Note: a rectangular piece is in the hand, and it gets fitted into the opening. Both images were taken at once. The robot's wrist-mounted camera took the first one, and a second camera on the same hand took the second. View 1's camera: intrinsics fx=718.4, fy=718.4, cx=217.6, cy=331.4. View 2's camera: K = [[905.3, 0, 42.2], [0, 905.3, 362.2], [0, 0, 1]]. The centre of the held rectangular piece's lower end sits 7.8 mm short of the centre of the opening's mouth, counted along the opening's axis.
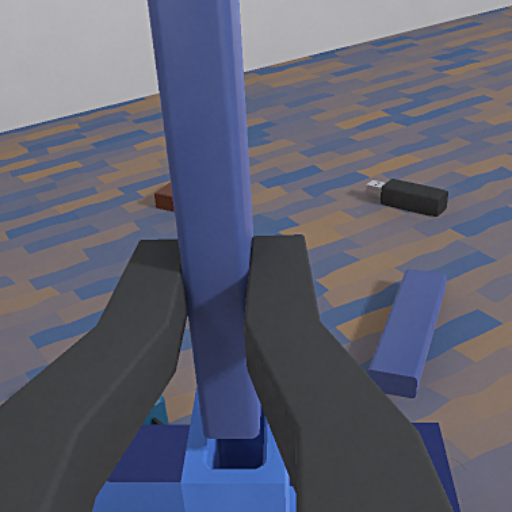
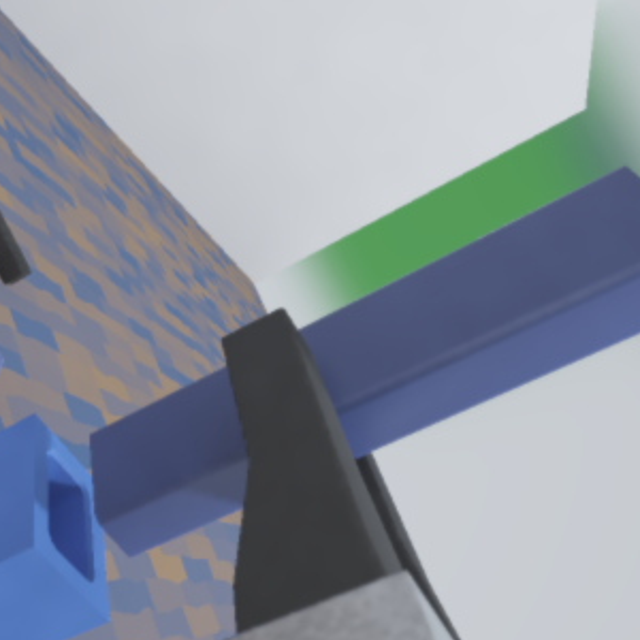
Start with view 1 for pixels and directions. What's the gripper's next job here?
It's lined up and straight, so guide it straight in.
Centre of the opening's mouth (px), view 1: (236, 431)
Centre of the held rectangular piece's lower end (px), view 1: (233, 404)
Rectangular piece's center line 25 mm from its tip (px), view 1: (224, 305)
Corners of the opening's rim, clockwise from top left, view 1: (213, 399), (265, 399), (262, 466), (205, 466)
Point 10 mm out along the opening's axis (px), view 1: (233, 396)
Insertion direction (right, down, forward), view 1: [0.08, 0.81, 0.58]
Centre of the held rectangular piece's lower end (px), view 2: (110, 493)
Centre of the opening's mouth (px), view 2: (70, 512)
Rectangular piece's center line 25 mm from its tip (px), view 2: (251, 427)
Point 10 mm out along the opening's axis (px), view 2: (122, 487)
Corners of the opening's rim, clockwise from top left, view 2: (49, 447), (87, 488), (92, 582), (50, 540)
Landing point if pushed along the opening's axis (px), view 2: (70, 512)
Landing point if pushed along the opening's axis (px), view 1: (236, 431)
